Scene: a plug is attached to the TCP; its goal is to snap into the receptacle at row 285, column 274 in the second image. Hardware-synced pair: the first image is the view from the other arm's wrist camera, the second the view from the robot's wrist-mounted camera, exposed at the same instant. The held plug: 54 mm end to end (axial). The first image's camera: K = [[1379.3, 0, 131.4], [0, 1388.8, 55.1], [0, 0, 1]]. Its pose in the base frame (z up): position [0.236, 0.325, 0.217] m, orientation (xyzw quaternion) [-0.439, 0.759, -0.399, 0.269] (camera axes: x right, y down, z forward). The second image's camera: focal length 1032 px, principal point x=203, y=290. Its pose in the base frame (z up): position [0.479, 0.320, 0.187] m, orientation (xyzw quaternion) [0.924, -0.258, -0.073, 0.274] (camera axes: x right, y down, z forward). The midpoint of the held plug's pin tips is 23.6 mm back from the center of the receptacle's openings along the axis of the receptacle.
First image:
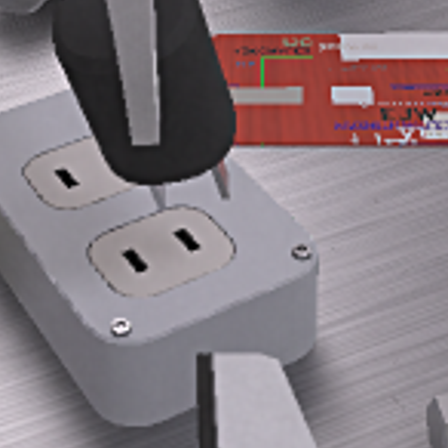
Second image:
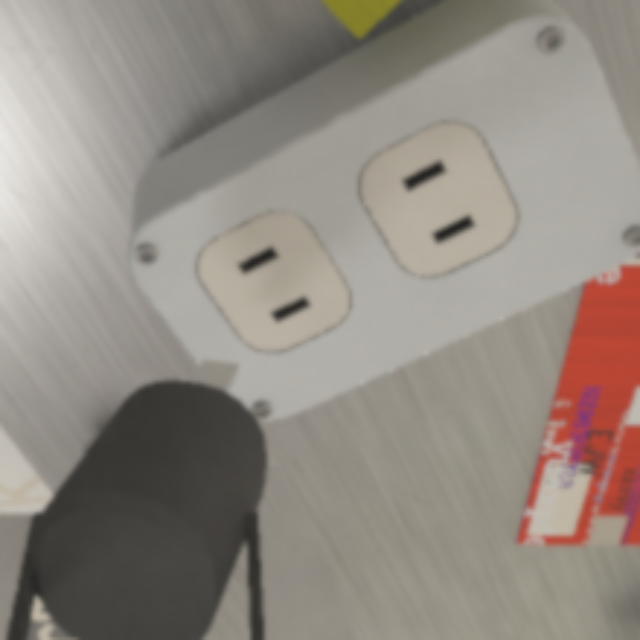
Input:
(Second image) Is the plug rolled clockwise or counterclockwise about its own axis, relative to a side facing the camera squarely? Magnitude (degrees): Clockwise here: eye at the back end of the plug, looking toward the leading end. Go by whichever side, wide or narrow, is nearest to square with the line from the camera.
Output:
counterclockwise, 25°

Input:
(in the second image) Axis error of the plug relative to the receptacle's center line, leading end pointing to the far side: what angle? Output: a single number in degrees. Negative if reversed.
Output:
13

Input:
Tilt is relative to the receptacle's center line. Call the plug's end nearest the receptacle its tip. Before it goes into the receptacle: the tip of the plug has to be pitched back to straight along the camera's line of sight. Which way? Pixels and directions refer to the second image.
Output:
Toward the lens

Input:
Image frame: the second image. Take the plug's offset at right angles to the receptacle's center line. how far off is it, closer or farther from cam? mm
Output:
farther, 7 mm

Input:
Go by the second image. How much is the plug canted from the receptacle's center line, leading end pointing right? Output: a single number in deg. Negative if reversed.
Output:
14

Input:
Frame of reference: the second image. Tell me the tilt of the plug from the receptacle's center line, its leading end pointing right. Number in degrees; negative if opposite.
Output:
14

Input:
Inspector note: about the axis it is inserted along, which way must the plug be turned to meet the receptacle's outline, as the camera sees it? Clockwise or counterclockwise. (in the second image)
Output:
counterclockwise

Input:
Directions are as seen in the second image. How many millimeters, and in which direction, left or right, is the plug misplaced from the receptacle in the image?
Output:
11 mm, left

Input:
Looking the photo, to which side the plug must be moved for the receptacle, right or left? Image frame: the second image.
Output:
Right
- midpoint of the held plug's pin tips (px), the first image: x=194, y=192
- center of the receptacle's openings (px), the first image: x=161, y=250
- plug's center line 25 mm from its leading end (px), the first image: x=162, y=113
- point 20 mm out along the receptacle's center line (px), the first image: x=156, y=175
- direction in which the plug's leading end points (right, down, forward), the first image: [0.26, 0.65, 0.72]
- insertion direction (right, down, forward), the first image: [0.06, 0.84, 0.54]
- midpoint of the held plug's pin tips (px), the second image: x=220, y=398
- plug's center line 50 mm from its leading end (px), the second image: x=125, y=569
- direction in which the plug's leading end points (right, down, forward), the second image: [0.26, -0.35, 0.90]
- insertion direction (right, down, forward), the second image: [-0.01, -0.54, 0.84]
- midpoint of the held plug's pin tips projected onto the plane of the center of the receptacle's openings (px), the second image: x=218, y=320
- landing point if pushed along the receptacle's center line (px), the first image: x=197, y=283
